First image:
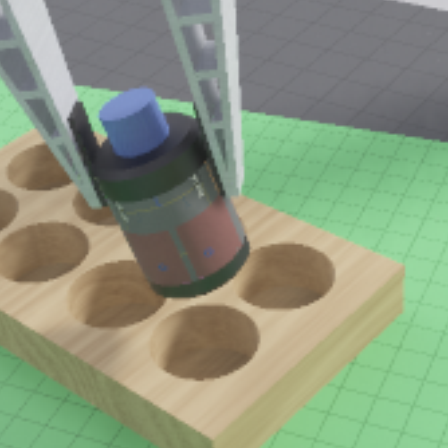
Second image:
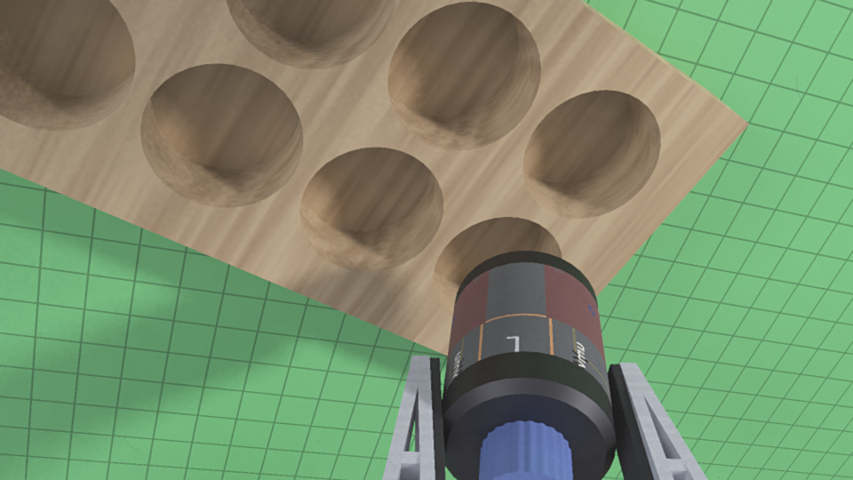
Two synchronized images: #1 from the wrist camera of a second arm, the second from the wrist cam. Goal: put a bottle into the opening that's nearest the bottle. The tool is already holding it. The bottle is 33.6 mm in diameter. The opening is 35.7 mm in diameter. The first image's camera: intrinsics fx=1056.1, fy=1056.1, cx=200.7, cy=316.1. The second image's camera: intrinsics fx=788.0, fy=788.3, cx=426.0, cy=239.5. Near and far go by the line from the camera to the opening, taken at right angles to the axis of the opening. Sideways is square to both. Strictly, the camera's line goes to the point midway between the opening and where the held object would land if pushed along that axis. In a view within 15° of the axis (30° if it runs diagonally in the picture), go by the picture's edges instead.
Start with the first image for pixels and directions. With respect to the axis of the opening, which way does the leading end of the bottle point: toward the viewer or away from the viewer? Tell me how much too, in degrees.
5 degrees toward
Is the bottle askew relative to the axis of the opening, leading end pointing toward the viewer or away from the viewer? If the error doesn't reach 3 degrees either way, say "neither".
Toward
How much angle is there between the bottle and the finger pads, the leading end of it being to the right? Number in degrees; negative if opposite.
8
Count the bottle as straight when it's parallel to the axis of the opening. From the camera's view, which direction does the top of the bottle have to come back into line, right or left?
Right
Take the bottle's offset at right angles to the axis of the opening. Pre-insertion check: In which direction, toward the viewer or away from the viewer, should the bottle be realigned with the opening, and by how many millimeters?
Toward the viewer, 7 mm
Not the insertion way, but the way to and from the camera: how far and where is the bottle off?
7 mm too far from the camera
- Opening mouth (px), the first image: (204, 340)
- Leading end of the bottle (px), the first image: (201, 267)
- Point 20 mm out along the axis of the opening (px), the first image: (197, 293)
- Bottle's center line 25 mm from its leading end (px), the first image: (171, 202)
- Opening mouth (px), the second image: (498, 273)
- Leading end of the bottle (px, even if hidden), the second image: (525, 306)
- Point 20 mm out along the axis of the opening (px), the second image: (517, 320)
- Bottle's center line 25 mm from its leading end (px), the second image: (525, 375)
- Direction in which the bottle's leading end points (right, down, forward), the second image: [0.11, -0.51, 0.85]
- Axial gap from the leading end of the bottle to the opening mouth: 24 mm
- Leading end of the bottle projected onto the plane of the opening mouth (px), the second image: (501, 250)
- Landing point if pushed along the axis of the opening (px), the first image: (208, 324)
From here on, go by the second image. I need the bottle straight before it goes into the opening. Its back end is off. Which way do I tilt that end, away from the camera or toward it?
Away from the camera.
